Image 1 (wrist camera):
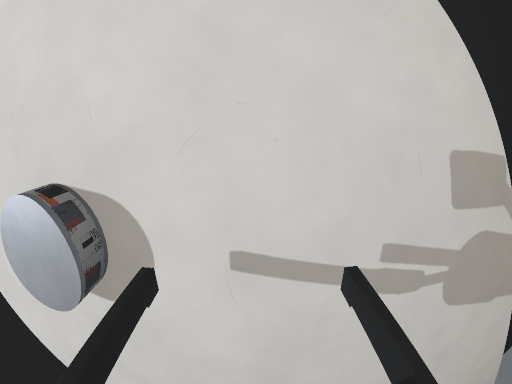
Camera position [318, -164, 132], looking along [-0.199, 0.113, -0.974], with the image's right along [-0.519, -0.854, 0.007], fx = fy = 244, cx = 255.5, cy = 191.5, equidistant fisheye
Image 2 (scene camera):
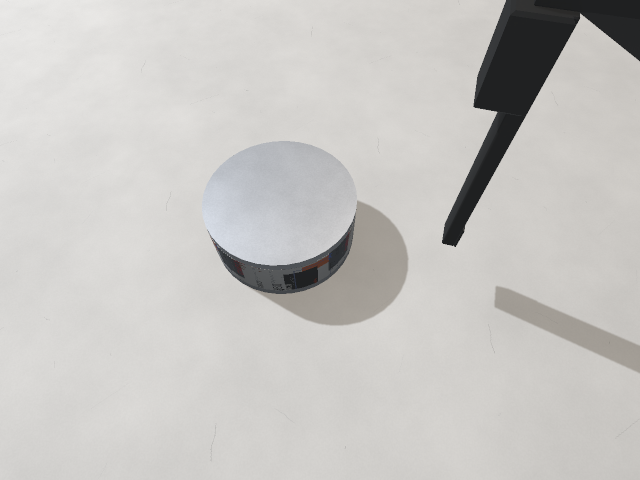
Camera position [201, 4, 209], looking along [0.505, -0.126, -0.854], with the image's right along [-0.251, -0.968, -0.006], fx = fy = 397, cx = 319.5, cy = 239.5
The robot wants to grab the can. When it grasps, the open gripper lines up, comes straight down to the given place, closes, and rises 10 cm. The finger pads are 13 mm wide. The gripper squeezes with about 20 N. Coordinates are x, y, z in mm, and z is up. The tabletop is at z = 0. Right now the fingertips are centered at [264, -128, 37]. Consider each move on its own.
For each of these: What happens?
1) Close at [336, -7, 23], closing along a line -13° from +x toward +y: It's held firmly, and lifts cleanly.
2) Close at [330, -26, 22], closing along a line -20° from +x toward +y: It's held firmly, and lifts cleanly.
